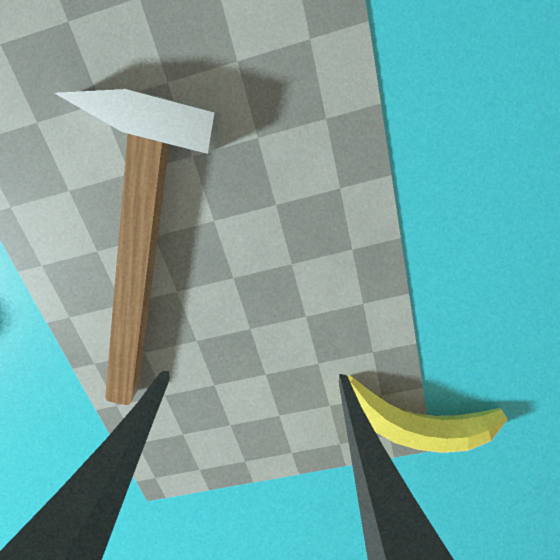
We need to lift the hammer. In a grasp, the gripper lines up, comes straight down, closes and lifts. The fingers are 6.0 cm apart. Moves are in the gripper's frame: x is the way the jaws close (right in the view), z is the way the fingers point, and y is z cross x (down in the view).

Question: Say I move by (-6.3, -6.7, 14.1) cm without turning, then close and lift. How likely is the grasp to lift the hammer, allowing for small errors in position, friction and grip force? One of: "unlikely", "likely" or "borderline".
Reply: borderline

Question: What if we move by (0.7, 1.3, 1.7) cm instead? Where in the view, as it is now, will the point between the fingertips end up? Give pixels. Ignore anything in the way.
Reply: (273, 377)

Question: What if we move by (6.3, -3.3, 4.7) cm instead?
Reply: (407, 248)

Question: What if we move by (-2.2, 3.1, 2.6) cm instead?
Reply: (210, 397)

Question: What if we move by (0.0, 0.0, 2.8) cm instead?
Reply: (259, 335)

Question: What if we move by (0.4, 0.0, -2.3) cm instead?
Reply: (261, 424)

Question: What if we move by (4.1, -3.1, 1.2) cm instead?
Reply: (371, 284)

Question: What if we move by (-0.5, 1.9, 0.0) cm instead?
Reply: (242, 418)

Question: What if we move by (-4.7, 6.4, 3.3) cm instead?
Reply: (167, 439)
